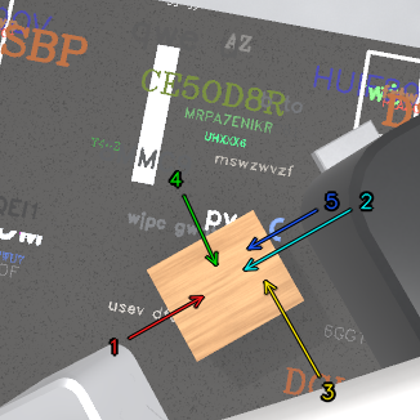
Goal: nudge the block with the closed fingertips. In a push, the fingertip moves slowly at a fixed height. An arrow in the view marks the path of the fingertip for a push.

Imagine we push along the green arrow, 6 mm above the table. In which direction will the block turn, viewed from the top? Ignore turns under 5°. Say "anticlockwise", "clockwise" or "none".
none

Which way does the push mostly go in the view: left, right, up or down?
down

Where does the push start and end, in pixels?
From (184, 195) to (215, 264)
